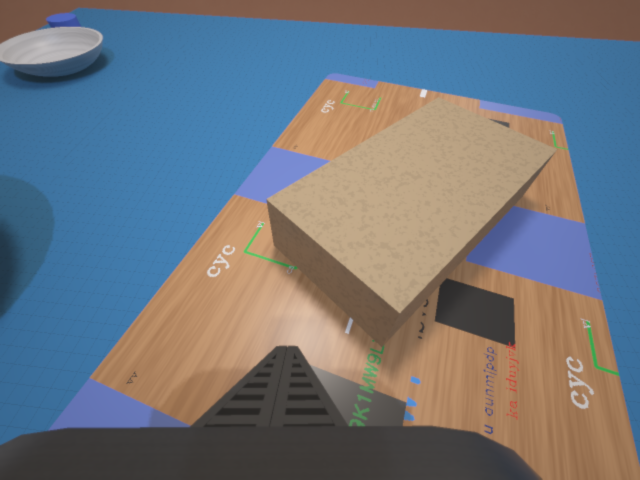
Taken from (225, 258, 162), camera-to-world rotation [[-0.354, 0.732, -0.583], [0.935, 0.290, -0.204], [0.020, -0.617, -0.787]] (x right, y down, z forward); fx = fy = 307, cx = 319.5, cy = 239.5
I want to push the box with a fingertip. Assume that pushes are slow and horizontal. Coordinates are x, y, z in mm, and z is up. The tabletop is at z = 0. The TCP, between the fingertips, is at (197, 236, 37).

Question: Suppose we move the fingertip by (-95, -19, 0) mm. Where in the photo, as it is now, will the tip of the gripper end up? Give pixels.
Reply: (325, 196)

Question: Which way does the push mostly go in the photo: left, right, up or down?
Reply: up

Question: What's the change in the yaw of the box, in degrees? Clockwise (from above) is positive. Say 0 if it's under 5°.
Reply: 17
